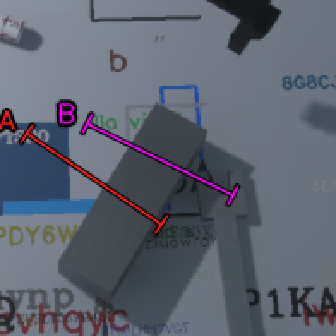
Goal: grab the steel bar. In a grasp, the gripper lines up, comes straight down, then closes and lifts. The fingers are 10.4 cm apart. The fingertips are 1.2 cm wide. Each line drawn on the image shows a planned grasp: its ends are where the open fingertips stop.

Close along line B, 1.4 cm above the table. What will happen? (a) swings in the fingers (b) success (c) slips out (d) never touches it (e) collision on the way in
a
